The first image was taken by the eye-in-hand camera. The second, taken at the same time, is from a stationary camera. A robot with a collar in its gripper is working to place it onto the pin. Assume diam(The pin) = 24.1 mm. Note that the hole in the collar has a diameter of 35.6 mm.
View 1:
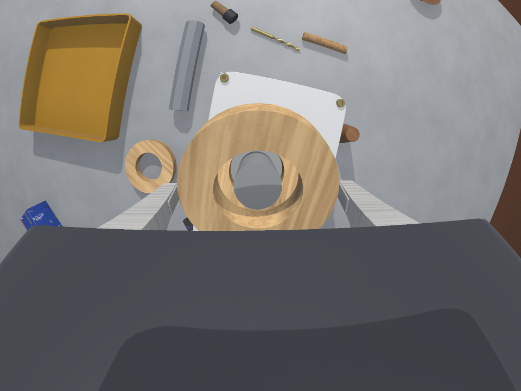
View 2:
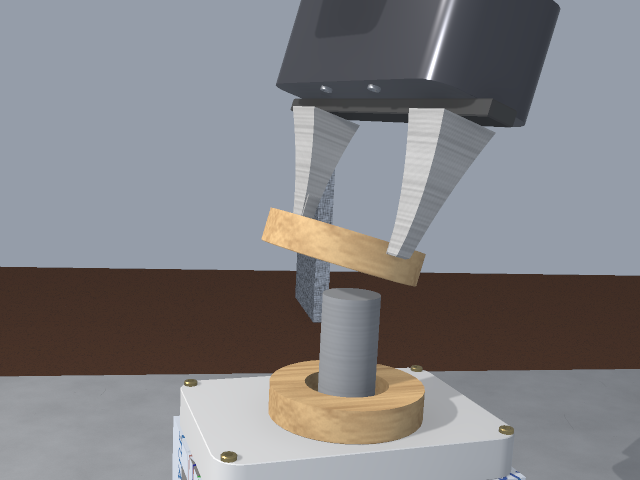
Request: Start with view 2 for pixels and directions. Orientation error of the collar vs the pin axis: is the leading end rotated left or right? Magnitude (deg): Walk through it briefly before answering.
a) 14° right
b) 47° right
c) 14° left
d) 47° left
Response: Leading end at (338, 262)
10 mm back along its center line: (345, 239)
If it were straight, that would be at (339, 238)
The difference has a component of 5.9 px right
At about 2.48 px/mm, that's 5.9 / 2.48 = 2.4 mm
Its back end leans asin(2.4 / 10) = 14° that way, so its leading end points left
=> c

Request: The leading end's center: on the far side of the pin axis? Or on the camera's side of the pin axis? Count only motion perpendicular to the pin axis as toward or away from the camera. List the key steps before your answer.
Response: View 2: leading end at (338, 262), pin at (351, 294)
View 1: leading end at (258, 177), pin at (257, 186)
Let g be the gap along the axis, d the offset away from view 2's camera, and s the offset to the right in view 2
s ≈ -6.3 mm
In view 2 it looks 12.3 mm out along the axis: 0.98 g + 0.21 d = 12.3
In view 1 it looks 0.4 mm across the axis (right is positive): 0.8 d - 0.6 s = 0.4
Solving: g = 13.5 mm, d = -4.2 mm
=> Camera's side

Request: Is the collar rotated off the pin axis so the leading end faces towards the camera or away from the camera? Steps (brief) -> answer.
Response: If it were straight, the collar would be seen about 80° from end-on
It's seen about 88° from end-on
Its back end leans 88 - 80 = 8° away from the camera, so its leading end points towards the camera
=> Towards
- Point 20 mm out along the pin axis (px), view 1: (258, 197)
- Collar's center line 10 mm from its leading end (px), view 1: (258, 188)
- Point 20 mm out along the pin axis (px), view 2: (354, 246)
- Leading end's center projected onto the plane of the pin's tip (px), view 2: (336, 295)
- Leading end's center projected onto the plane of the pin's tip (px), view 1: (257, 171)

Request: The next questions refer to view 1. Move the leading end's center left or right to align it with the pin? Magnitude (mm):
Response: Right, 0.2 mm
